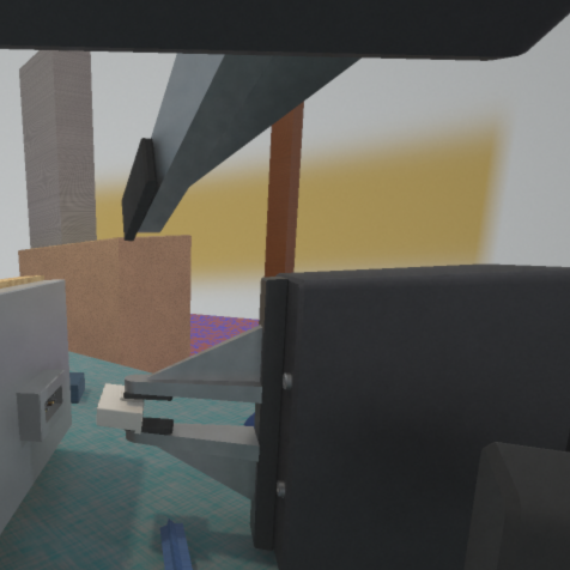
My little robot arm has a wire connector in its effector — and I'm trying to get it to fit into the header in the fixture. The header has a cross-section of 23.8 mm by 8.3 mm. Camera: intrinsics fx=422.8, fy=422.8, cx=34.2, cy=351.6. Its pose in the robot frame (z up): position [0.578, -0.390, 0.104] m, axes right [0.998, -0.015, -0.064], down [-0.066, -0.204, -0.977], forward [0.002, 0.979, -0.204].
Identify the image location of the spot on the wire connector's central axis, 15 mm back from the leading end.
(140, 408)

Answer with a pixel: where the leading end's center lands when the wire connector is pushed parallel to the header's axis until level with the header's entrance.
(55, 401)

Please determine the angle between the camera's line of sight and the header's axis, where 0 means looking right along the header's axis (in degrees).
73.6°

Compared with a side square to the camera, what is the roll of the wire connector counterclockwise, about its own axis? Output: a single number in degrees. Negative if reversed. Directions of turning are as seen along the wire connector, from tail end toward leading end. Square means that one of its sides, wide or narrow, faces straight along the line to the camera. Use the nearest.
26.2

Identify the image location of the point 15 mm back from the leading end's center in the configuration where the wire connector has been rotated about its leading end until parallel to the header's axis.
(140, 405)

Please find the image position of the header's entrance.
(54, 402)

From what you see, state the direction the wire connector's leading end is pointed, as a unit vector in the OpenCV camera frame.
[-0.96, -0.09, 0.27]

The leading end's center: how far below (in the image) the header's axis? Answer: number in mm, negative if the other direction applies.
-0.7

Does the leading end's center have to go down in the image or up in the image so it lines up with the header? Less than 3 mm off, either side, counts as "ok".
ok

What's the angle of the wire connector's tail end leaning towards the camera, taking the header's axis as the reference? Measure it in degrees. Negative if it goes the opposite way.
-4.0

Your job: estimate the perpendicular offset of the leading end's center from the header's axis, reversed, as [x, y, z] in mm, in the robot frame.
[-0.7, -1.8, 0.0]

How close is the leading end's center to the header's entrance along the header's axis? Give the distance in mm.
18.1 mm

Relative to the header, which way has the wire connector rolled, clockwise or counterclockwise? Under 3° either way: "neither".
counterclockwise

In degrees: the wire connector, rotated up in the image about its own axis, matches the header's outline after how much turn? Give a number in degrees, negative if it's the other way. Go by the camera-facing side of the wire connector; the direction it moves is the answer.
6.2

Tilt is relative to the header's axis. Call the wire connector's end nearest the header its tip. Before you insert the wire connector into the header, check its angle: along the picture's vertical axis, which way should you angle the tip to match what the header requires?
Down

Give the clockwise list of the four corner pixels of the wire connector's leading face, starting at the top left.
(105, 382), (104, 399), (96, 426), (96, 407)

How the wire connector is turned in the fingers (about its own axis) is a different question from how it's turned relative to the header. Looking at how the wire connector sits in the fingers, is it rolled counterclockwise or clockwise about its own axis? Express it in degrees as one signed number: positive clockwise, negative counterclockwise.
-6.3

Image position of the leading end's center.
(100, 403)

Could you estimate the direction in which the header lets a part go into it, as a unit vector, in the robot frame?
[-0.94, 0.34, 0.00]
